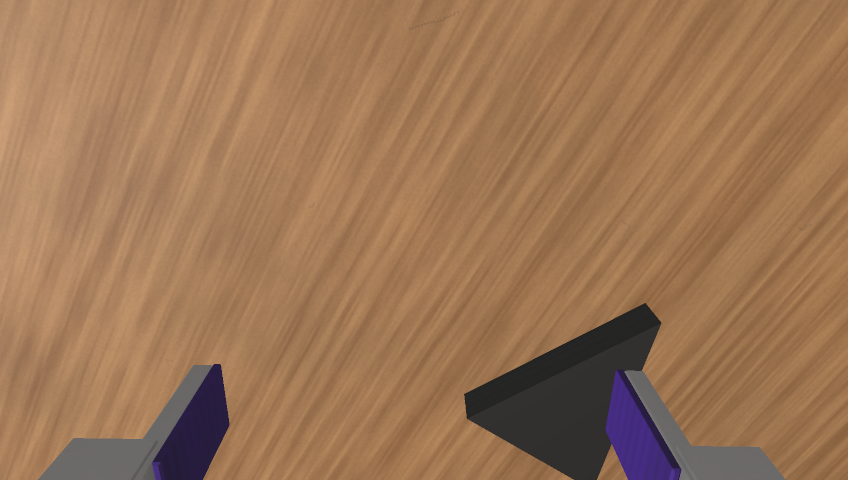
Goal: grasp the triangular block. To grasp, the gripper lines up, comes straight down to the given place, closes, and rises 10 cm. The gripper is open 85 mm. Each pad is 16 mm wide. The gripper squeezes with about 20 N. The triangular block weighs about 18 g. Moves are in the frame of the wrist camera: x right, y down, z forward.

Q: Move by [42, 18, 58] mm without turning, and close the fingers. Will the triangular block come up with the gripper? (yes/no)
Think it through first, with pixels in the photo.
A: Open fingertips: [418, 397] and [674, 401]
Their height above the table: 6 mm
Way in: clear.
The fingers overlap it by 6 mm from their tips.
Width at the pads: 51 mm
Once gripped, the pads press on it about 5° from head-on.
Weight: about 18 g
Center of mass: [567, 401], 7 mm horizontally from the middle of where it's gripped
The pads can hold that.
Answer: yes

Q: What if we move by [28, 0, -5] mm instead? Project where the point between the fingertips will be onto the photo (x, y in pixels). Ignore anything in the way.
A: [550, 403]
